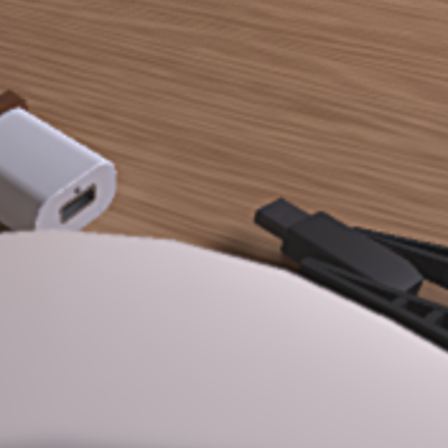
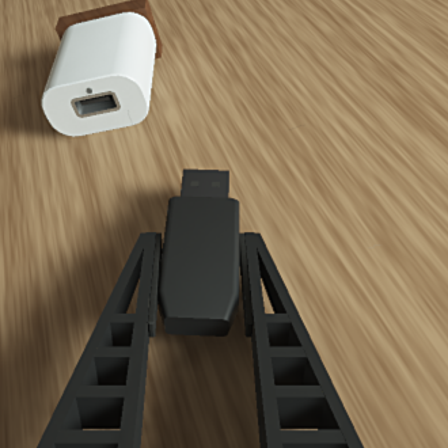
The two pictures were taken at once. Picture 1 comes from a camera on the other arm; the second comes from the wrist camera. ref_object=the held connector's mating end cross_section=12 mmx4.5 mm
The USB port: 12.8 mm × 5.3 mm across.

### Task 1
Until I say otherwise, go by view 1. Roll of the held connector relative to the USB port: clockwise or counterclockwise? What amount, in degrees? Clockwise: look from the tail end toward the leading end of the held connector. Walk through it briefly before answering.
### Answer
Across its leading end, its midline runs from (264, 215) to (268, 203)
Matched to the USB port, that would run from (266, 215) to (267, 203)
So it's rolled about 14° clockwise
=> 14 deg clockwise
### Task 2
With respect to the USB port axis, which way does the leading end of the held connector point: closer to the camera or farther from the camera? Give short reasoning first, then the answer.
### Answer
If it were straight, the held connector would be seen about 67° from end-on
It's seen about 65° from end-on
Its tail end leans 67 - 65 = 2° closer to the camera, so its leading end points farther from the camera
=> Farther
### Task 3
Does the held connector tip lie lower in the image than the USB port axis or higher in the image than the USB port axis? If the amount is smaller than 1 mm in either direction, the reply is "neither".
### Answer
Higher
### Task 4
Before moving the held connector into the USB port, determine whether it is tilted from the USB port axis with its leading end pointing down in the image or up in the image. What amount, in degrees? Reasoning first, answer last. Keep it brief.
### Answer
Leading end at (266, 209)
30 mm back along its center line: (354, 263)
If it were straight, that would be at (357, 260)
The difference has a component of 3.9 px down in the image
At about 3.8 px/mm, that's 3.9 / 3.8 = 1.0 mm
Its tail end leans asin(1.0 / 30) = 2° that way, so its leading end points up in the image
=> 2 deg up
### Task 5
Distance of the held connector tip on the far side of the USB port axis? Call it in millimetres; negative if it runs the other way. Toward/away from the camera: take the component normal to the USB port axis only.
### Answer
23.5
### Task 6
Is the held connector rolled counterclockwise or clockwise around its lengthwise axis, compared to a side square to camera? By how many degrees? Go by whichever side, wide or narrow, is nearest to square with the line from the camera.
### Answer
35 deg counterclockwise
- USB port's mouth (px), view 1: (78, 203)
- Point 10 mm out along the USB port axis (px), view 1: (102, 219)
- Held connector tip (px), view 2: (206, 175)
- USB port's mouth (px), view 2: (95, 104)
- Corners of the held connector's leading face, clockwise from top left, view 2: (183, 168), (229, 169), (229, 182), (183, 181)
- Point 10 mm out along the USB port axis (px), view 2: (91, 123)
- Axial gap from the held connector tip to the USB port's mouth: 41.2 mm
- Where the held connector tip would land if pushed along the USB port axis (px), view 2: (206, 86)
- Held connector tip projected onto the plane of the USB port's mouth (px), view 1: (159, 149)
